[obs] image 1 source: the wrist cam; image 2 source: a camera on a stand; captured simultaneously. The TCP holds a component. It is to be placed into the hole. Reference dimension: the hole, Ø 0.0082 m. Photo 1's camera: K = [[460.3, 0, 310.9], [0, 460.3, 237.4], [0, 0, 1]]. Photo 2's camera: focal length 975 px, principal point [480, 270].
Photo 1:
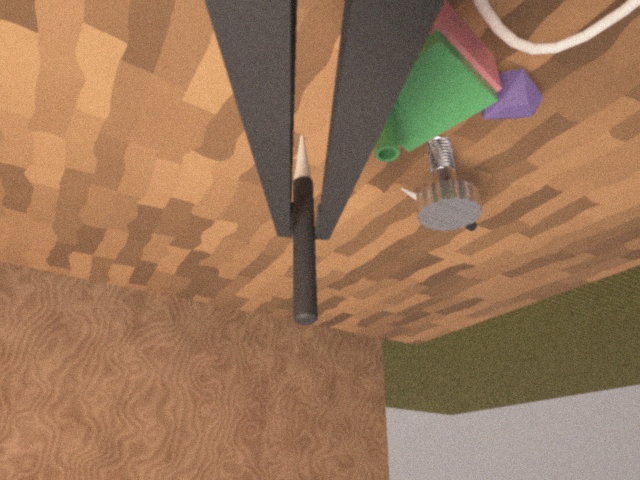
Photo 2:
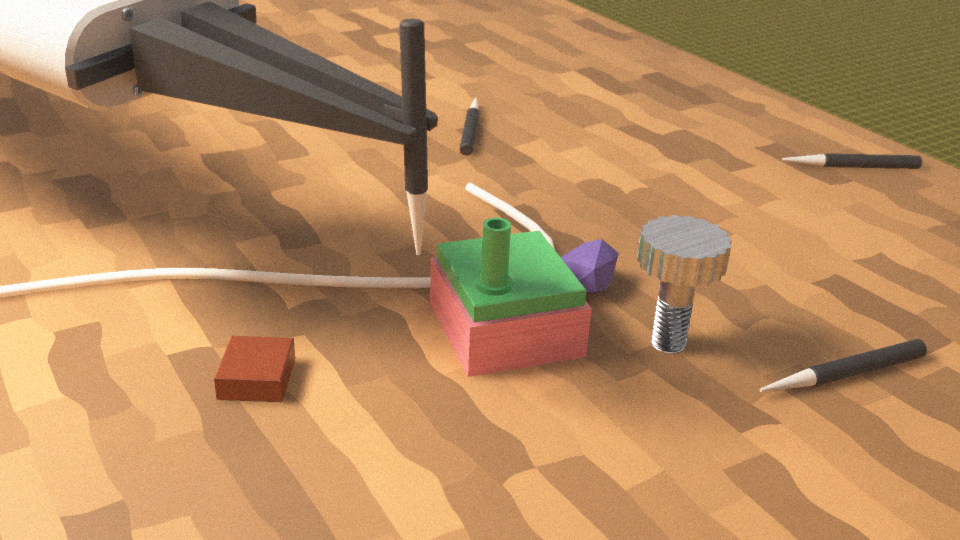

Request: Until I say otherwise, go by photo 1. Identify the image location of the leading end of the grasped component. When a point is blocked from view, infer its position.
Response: [302, 136]
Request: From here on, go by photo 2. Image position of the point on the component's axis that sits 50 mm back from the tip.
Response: [414, 129]
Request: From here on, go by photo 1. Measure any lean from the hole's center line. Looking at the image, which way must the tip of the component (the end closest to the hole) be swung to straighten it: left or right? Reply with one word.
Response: right
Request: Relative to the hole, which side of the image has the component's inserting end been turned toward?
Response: Left
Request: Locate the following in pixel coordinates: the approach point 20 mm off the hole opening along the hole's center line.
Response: [389, 188]
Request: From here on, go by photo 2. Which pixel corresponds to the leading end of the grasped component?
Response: [418, 254]
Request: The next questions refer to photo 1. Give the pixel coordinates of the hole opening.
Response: [387, 154]
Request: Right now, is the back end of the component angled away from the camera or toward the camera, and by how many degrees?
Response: Toward the camera, 4 degrees
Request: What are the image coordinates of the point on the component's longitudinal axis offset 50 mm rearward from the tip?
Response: [303, 228]
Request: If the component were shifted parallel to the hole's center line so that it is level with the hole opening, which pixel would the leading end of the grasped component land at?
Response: [302, 134]
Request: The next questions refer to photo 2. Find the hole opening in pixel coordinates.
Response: [497, 224]
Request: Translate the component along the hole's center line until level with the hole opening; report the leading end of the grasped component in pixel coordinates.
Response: [418, 257]
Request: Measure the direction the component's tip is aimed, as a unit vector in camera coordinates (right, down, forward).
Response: [0.00, 0.89, 0.45]
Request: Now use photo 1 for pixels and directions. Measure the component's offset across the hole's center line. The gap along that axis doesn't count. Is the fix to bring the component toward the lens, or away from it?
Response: Away from the lens, 15.9 mm.
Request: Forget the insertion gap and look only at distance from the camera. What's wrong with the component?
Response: Too close to the camera.
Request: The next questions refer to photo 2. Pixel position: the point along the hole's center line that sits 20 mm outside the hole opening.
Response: [499, 180]
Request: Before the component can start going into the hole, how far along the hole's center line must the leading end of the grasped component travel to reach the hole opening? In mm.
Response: 1.2 mm
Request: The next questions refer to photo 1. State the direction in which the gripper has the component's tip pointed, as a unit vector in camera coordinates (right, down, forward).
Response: [-0.02, -0.84, 0.54]
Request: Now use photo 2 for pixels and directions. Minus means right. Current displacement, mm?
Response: 30.8 mm
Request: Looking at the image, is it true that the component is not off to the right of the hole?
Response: Yes
